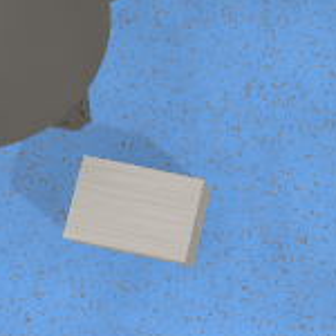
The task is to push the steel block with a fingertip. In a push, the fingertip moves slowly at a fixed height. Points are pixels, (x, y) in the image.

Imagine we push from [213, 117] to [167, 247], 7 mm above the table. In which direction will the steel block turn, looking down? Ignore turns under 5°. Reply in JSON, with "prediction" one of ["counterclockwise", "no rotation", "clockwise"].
{"prediction": "clockwise"}

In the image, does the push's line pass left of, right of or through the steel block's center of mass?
Right of it

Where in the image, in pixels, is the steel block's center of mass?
[140, 212]

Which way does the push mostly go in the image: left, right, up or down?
down
